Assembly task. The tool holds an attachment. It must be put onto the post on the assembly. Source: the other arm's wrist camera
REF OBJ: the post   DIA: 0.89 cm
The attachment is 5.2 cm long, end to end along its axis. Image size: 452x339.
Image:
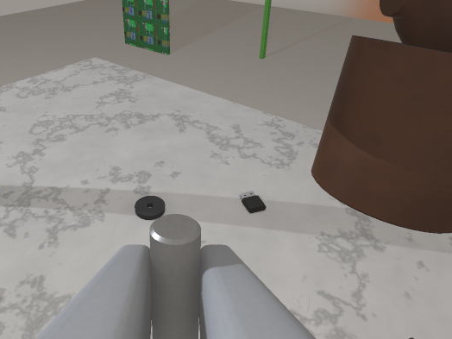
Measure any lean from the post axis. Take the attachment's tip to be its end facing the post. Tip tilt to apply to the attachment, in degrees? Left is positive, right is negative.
-9°
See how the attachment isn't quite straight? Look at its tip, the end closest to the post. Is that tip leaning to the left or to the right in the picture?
Left
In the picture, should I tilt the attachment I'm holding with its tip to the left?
No
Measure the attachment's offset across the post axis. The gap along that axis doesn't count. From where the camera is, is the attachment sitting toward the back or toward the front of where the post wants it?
front
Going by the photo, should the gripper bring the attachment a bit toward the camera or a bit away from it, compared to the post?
A bit away from the camera, 2.6 mm.
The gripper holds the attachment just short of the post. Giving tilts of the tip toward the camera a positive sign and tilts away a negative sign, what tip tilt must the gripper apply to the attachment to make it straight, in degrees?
-3°
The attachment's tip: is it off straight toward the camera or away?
Toward, by 3°.
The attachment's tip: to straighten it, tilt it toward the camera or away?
Away, by 3°.
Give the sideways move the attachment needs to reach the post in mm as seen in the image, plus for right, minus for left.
-29.8 mm
